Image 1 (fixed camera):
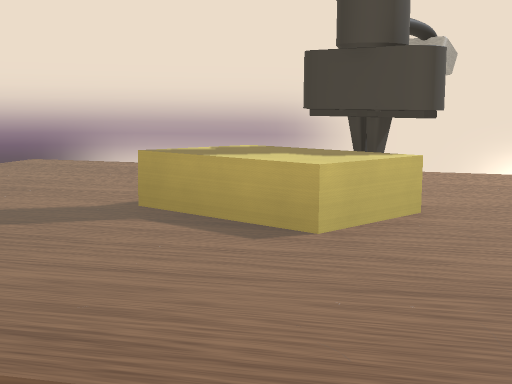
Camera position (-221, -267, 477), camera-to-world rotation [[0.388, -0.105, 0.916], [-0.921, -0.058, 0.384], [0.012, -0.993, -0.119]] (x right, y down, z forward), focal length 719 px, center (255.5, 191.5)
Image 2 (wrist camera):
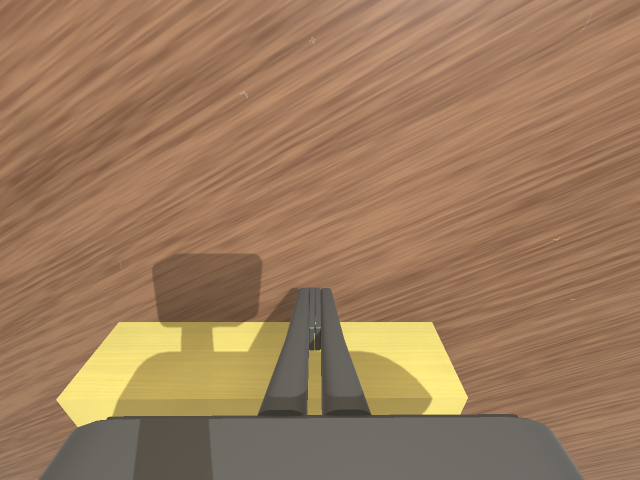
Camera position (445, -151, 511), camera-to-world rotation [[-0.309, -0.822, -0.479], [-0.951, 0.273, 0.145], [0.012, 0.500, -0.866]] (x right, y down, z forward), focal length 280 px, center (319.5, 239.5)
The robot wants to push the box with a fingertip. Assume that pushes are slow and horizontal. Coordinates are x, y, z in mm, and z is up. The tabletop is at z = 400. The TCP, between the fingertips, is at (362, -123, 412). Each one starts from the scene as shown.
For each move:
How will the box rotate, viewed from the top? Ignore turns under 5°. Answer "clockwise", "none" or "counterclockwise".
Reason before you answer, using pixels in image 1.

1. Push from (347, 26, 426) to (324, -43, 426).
Center of mass: (277, 181)
Path: (199, 162) to (261, 168)
Looking along the push, its line passes 30 mm left of the center of mass.
Pushing on the left turns it clockwise.
Answer: clockwise

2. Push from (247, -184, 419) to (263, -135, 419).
Center of mass: (277, 181)
Path: (417, 198) to (350, 191)
Looking along the push, its line passes 2 mm right of the center of mass.
That leaves almost no lever to turn it.
Answer: none

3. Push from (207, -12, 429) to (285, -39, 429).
Center of mass: (277, 181)
Path: (156, 174) to (237, 167)
Looking along the push, its line passes 34 mm left of the center of mass.
Pushing on the left turns it clockwise.
Answer: clockwise

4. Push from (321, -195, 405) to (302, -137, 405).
Center of mass: (277, 181)
Path: (449, 206) to (367, 204)
The line of the push goes through the center of mass.
That leaves almost no lever to turn it.
Answer: none

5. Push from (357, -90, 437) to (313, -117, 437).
Center of mass: (277, 181)
Path: (328, 155) to (345, 160)
Looking along the push, its line passes 53 mm left of the center of mass.
Pushing on the left turns it clockwise.
Answer: clockwise
